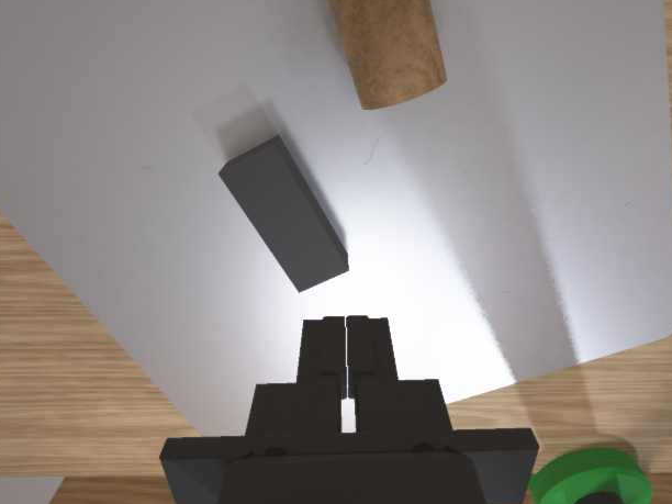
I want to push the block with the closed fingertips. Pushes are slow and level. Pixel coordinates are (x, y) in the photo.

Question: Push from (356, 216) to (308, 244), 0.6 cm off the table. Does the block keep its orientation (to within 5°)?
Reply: No
